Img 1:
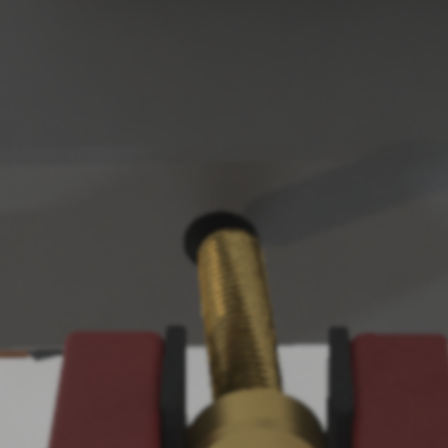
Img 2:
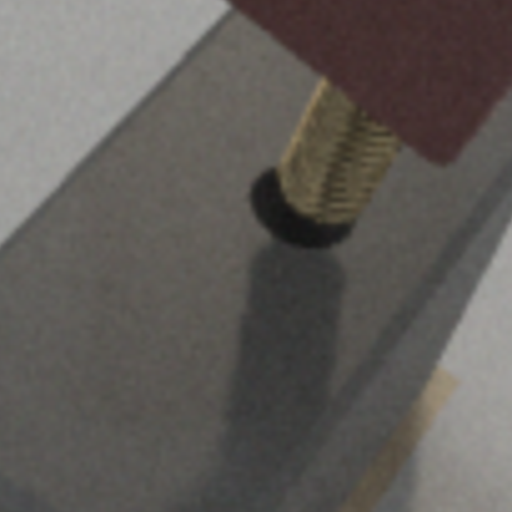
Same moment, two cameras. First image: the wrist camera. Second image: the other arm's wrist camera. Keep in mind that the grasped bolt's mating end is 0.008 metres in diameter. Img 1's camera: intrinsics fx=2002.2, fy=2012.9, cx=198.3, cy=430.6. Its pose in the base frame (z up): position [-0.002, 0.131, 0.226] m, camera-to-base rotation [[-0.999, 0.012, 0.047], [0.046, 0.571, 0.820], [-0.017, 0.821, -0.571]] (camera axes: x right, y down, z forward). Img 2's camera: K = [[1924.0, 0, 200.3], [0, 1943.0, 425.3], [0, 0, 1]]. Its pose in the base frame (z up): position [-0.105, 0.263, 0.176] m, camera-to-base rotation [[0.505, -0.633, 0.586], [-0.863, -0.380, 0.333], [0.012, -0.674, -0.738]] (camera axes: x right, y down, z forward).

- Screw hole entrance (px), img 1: x=221, y=242
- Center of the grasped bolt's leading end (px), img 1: x=230, y=257
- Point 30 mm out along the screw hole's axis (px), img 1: x=216, y=406
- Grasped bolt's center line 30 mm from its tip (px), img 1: x=248, y=402
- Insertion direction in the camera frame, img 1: [0.03, -0.67, 0.75]
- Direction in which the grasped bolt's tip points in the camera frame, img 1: [-0.05, -0.58, 0.81]
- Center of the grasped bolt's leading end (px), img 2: x=323, y=185
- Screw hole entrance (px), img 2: x=303, y=205
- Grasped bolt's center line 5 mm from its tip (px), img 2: x=342, y=149
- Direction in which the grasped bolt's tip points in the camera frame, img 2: [-0.25, 0.46, 0.85]
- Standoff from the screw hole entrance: 0.0046 m
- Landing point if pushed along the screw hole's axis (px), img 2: x=308, y=222
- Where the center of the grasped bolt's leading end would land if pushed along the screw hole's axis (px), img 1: x=231, y=234
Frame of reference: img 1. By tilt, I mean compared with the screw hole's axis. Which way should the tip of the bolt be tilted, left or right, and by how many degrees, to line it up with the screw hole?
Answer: Right, 4 degrees
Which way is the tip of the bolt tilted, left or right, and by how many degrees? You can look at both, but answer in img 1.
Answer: Left, 4 degrees
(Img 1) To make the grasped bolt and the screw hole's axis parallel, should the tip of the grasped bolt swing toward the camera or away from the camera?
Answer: Toward
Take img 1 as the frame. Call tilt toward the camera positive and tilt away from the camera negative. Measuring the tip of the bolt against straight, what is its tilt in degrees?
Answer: -6°
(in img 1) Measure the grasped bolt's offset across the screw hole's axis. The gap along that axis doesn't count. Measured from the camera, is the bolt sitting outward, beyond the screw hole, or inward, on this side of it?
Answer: Inward
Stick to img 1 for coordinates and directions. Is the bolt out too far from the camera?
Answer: No
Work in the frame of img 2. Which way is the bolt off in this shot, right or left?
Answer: It's off to the right.
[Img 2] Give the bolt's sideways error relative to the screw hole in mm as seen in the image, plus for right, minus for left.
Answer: +0.9 mm
